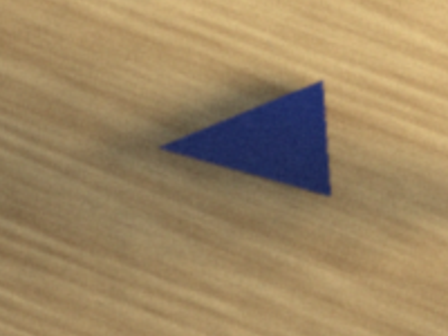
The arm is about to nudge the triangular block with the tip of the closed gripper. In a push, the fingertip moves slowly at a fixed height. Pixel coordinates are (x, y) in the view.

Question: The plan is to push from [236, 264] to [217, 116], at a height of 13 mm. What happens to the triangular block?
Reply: It slides, and turns clockwise by about 40° (seen from above).
